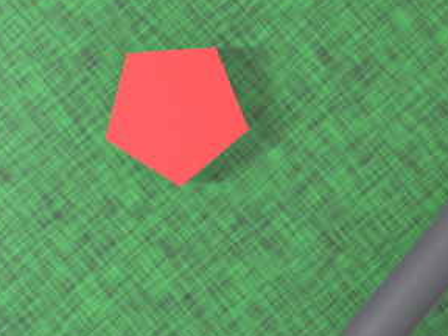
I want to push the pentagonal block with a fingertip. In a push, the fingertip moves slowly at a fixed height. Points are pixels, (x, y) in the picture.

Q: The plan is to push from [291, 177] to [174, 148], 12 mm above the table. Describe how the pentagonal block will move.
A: It slides, and turns clockwise by about 25° (seen from above).
